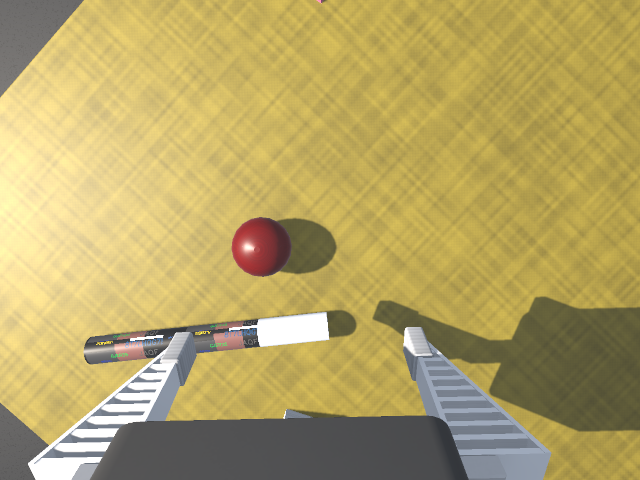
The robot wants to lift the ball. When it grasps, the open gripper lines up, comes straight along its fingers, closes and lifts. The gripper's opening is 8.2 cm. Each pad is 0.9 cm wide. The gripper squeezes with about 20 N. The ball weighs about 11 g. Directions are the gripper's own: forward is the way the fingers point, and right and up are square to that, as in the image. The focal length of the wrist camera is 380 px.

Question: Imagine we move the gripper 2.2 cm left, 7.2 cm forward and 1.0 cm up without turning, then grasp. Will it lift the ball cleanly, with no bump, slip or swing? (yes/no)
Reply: yes

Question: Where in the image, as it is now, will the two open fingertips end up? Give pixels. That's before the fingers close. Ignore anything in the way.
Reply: (192, 246) and (339, 243)

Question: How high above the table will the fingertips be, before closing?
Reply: 1.7 cm
